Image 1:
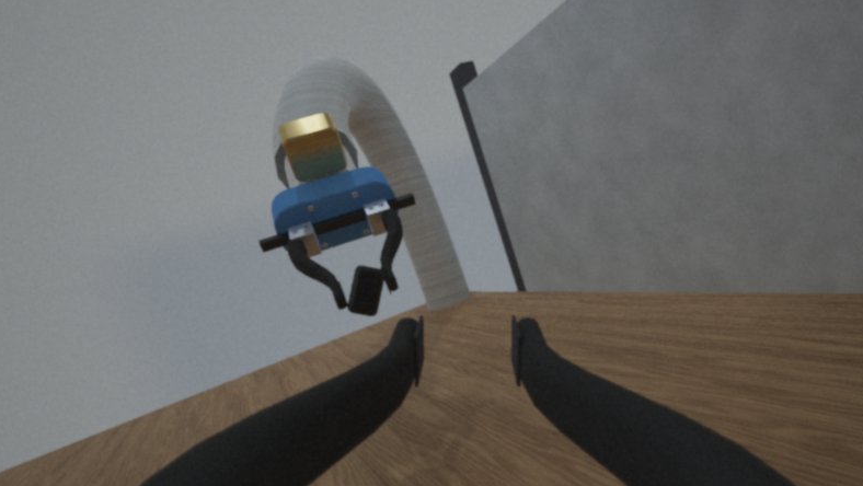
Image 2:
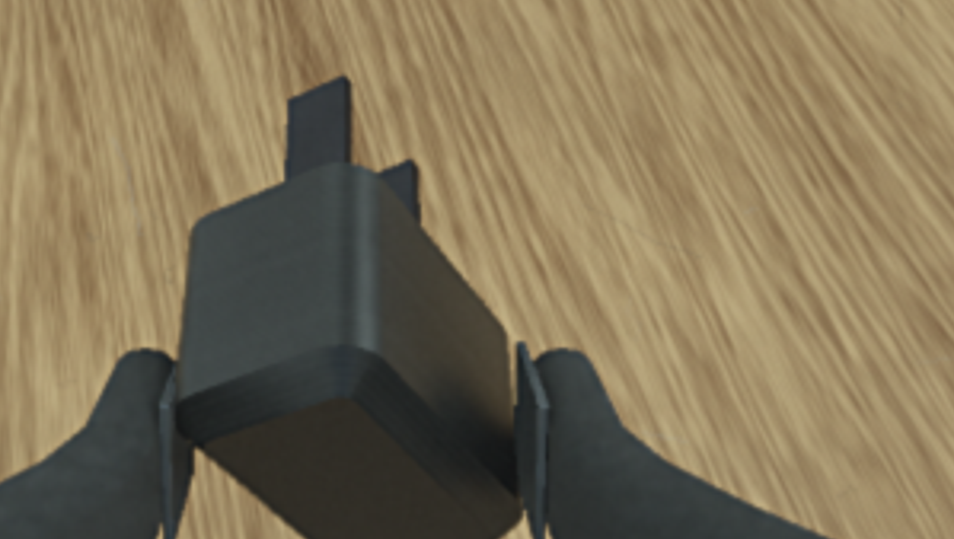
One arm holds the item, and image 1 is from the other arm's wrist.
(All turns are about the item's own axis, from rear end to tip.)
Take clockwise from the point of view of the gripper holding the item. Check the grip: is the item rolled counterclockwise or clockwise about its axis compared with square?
Counterclockwise

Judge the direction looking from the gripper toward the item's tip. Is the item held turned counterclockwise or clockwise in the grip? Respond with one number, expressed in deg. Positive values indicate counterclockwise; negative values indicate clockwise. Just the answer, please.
30.6

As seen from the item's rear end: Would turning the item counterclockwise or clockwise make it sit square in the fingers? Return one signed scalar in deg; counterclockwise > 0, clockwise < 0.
-30.6
